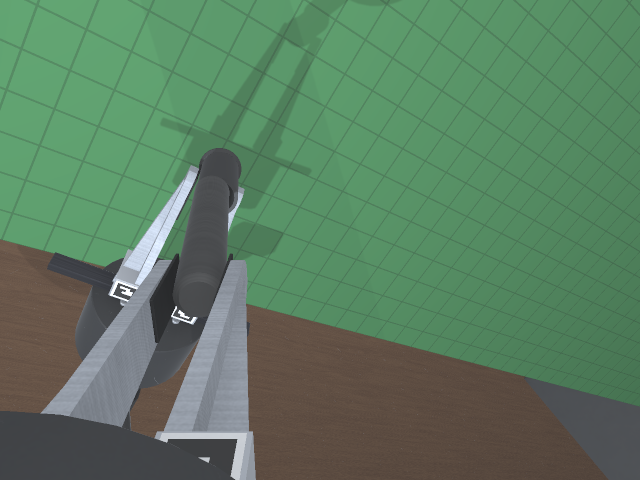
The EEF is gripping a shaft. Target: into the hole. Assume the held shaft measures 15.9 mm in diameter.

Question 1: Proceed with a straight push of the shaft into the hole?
Not yet. Move the shaft 2.5 mm right and 3.8 mm away from the camera. Then slide it straight in.
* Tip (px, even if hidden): (212, 190)
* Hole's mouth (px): (216, 197)
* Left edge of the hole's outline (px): (199, 194)
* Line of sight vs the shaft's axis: 19.5°
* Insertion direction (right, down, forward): [-0.13, -0.43, 0.89]
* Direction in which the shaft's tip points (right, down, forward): [-0.14, -0.42, 0.90]
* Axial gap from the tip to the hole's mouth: 2.1 mm
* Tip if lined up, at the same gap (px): (216, 198)
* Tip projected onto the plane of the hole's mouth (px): (212, 188)
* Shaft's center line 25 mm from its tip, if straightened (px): (209, 210)
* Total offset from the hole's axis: 4.5 mm
